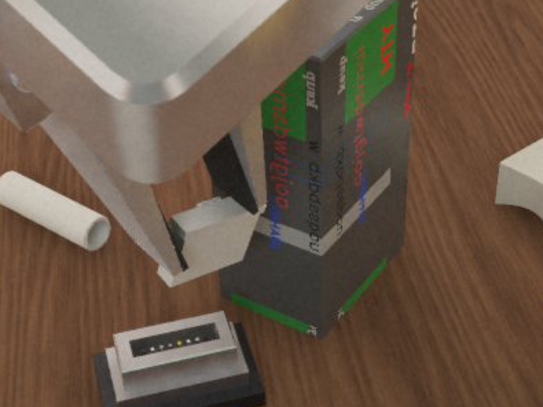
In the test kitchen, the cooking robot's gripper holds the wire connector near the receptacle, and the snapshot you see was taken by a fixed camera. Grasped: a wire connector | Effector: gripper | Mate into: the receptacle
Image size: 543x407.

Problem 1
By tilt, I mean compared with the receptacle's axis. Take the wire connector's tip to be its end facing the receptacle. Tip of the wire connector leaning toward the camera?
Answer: Yes

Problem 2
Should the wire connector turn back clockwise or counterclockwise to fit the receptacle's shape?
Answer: clockwise

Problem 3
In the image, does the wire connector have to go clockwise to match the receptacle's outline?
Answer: Yes.

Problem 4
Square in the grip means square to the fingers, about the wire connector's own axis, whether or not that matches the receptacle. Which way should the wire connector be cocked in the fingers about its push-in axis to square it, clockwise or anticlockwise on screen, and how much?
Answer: anticlockwise, 4°

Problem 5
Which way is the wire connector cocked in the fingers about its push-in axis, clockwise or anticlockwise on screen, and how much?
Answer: clockwise, 4°

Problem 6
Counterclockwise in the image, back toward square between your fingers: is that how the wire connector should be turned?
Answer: Yes

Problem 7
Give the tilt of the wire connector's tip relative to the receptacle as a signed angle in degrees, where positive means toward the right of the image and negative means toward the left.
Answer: -16°

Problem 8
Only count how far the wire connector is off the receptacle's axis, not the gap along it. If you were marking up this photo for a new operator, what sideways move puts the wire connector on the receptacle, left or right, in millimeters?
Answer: Left, 6.5 mm
